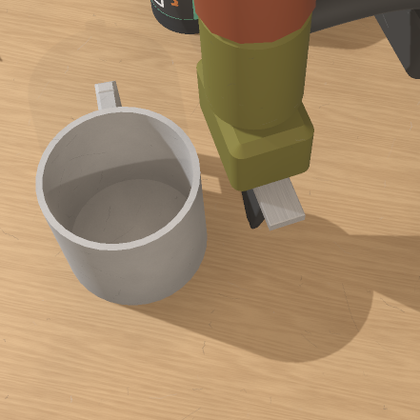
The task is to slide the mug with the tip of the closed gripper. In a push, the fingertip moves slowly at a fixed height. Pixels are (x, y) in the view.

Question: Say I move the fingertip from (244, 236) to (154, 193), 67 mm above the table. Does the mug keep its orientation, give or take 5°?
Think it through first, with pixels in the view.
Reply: In the view, it goes mostly left.
The center of mass is at (128, 205). Projected to the push's height, it's at (119, 175).
The push's line passes through the center of mass.
Pushing left, through the center of mass, slides it with almost no turn.
Answer: Yes.
